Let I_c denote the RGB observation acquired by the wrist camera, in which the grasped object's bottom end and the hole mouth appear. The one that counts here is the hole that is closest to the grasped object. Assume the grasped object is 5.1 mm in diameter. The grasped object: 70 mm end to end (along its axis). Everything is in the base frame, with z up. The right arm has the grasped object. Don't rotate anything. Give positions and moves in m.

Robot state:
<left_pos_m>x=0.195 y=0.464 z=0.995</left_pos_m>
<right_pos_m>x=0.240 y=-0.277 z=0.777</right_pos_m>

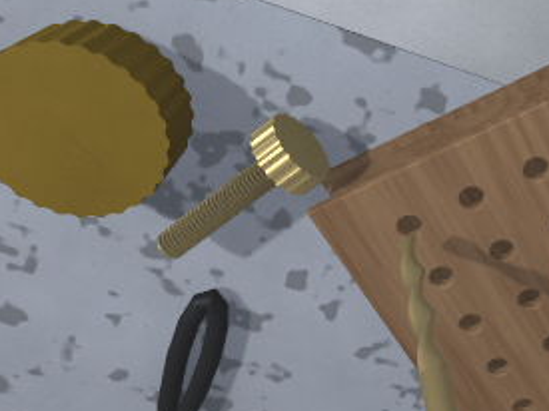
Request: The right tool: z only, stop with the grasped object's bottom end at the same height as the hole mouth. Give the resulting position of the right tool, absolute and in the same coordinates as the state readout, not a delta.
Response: x=0.240 y=-0.277 z=0.769

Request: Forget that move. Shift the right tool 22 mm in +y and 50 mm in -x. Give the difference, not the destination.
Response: x=-0.050 y=0.022 z=0.000
